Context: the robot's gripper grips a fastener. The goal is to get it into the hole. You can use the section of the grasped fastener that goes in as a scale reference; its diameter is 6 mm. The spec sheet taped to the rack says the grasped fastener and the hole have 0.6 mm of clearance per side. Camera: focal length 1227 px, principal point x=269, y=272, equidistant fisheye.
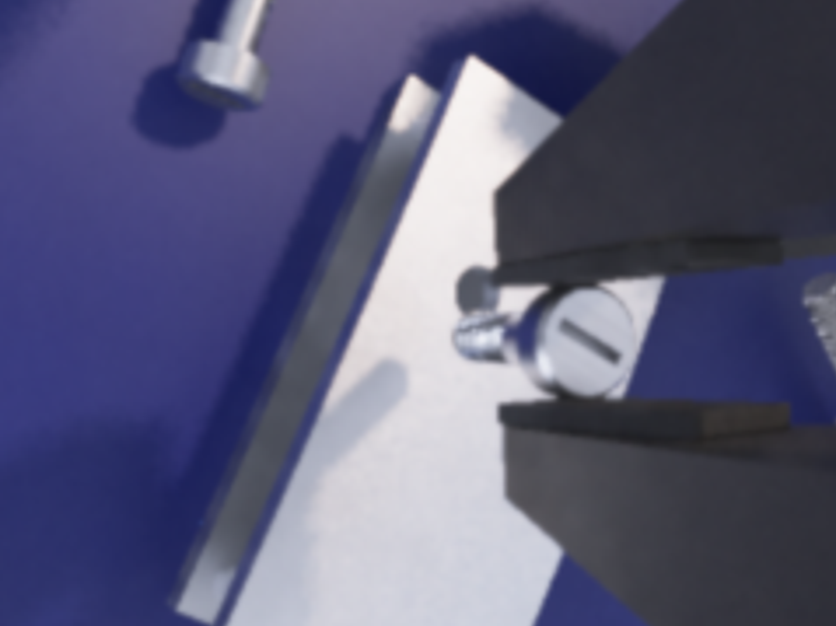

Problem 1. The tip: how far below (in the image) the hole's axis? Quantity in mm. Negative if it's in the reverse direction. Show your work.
Tip at x=473, y=337, hole at x=478, y=293
Gap along the axis ≈ 9.5 mm
Pushed straight in, it lands at x=429, y=335
Its miss has a component of 42.7 px down in the image
Scale that way ≈ 8.07 px/mm
Offset = 42.7 / 8.07 = 5.3 mm
So: 5.3
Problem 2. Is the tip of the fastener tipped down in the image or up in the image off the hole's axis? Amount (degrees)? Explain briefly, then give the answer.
Tip at x=473, y=337
20 mm back along its center line: x=559, y=340
If it were straight, that would be at x=581, y=341
The difference has a component of 0.4 px up in the image
At about 9.85 px/mm, that's 0.4 / 9.85 = 0.0 mm
Its rear end leans asin(0.0 / 20) = 0° that way
So: 0 degrees
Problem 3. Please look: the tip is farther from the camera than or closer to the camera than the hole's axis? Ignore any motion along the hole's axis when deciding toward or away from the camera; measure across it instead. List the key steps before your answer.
Tip at x=473, y=337, hole at x=478, y=293
Gap along the axis ≈ 9.5 mm
Pushed straight in, it lands at x=429, y=335
Its miss has a component of 47.5 px closer to the camera
Scale that way ≈ 6.74 px/mm
Offset = 47.5 / 6.74 = 7.0 mm
So: Closer
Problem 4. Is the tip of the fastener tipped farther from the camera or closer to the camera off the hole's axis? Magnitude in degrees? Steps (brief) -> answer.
Tip at x=473, y=337
20 mm back along its center line: x=559, y=340
If it were straight, that would be at x=581, y=341
The difference has a component of 21.2 px closer to the camera
At about 7.64 px/mm, that's 21.2 / 7.64 = 2.8 mm
Its rear end leans asin(2.8 / 20) = 8° that way, so its tip points farther from the camera
So: Farther, 8 degrees
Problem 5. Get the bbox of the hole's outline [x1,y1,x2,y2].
[453, 264, 501, 321]
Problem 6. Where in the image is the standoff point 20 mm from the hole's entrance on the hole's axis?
x=577, y=291
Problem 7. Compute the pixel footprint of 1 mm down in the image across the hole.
8.0
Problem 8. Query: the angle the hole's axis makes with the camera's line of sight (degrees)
34 degrees
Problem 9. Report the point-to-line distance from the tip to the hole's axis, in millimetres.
8.8 mm
